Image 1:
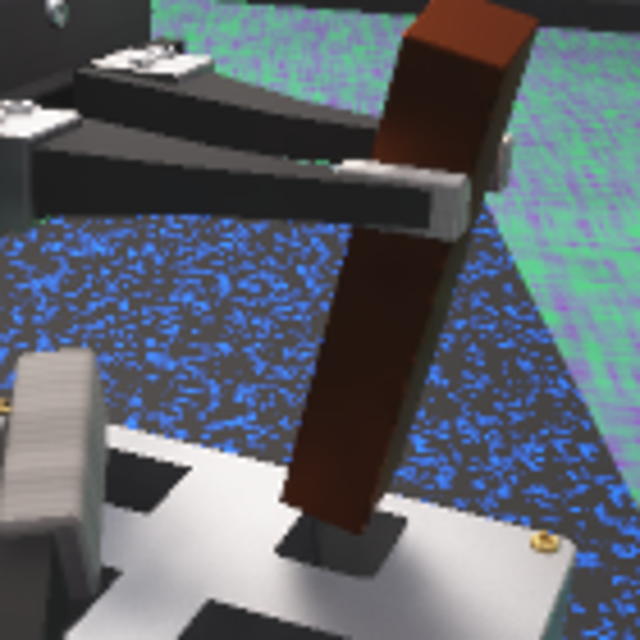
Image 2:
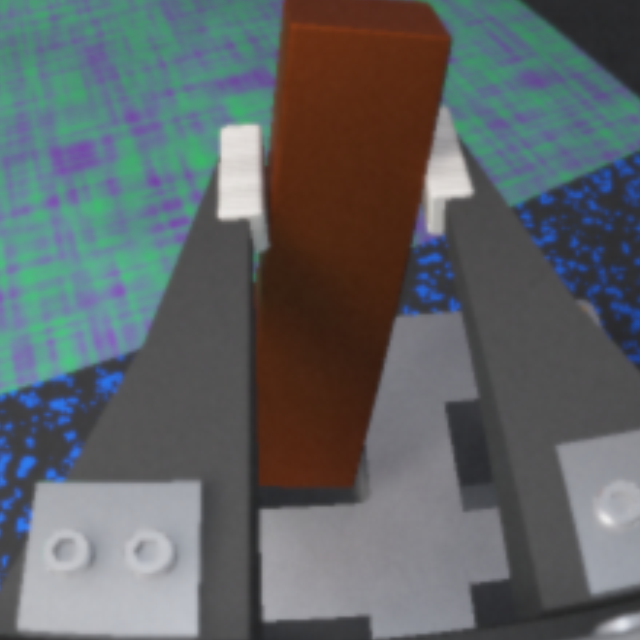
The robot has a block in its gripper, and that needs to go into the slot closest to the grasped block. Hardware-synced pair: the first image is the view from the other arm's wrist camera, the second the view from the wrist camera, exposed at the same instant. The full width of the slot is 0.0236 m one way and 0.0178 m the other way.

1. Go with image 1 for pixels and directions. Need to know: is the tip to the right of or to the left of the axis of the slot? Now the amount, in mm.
1.5 mm left
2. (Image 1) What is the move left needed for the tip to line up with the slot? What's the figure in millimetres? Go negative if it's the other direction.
-1.5
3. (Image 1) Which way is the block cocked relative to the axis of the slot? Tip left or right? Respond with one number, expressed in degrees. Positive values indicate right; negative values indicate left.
-7.8
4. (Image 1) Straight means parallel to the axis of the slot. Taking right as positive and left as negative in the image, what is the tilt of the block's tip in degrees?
-7.8°
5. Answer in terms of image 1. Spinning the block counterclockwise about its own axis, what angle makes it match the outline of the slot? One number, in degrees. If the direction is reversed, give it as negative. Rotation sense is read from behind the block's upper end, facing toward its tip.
-0.3
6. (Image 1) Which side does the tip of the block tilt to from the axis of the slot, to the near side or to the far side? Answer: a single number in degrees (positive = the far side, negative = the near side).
+11.5
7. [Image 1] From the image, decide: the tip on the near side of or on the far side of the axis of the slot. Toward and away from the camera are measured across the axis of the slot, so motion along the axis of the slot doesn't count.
Far side
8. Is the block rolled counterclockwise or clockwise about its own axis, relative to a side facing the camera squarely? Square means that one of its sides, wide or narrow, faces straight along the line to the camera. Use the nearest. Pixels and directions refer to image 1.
Clockwise
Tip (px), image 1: [339, 486]
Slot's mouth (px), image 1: [342, 535]
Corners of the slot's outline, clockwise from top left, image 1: [316, 493], [412, 517], [372, 582], [269, 554]
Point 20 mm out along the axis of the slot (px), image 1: [354, 430]
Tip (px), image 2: [295, 457]
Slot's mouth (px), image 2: [307, 467]
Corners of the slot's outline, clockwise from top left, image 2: [247, 432], [363, 425], [371, 502], [247, 509]
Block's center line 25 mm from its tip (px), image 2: [312, 362]
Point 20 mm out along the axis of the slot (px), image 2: [304, 414]
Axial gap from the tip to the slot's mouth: 8.0 mm
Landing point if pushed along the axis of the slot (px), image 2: [297, 476]
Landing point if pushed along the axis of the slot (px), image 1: [334, 527]
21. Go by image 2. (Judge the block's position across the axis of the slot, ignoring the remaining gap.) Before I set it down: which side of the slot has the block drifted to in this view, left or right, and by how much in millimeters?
Left, 2.1 millimeters
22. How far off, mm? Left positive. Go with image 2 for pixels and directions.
2.1 mm
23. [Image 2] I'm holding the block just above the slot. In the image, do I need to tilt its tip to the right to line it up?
Yes
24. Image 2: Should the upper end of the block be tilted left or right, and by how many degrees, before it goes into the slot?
Left, 9.2 degrees
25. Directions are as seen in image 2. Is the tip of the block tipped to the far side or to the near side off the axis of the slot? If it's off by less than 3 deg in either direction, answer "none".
Near side
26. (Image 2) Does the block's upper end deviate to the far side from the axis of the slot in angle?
Yes
